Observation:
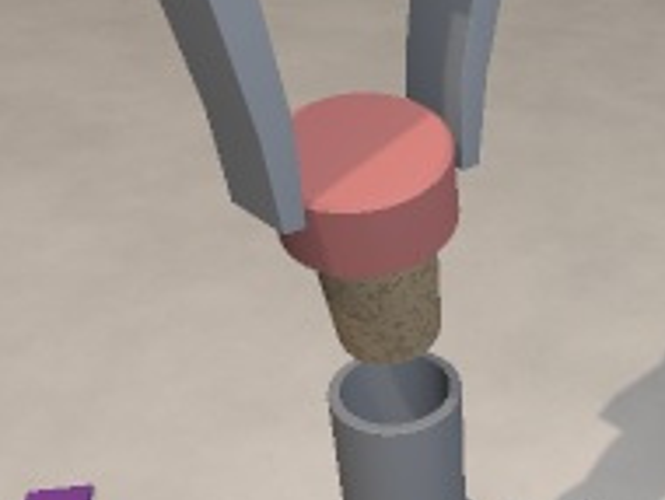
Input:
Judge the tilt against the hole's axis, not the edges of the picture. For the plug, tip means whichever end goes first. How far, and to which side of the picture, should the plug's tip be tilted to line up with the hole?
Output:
4° to the left

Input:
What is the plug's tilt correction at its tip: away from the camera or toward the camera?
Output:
The tip needs 10° toward the camera.
